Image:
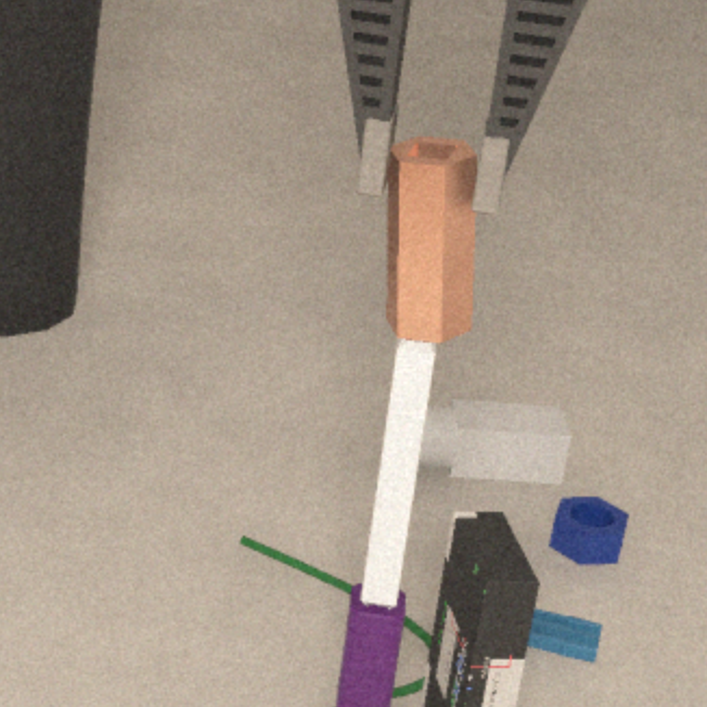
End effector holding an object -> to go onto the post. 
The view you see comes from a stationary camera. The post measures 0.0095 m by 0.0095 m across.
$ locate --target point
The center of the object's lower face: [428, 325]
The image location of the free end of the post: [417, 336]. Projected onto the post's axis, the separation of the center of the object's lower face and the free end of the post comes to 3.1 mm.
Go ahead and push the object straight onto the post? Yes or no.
No. Tilt the object's tail end 7 degrees right, pivoting on its bottom. Roll it 14 degrees counterclockwise, as seen from its tail end. Shift the object 0.23 cm left and 0.07 cm towards the camera. Then guide it straight on.
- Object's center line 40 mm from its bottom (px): [431, 173]
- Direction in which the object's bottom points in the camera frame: [0.04, 0.90, 0.43]
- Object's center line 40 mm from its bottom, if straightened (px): [451, 174]
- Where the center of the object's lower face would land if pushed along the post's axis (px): [427, 336]
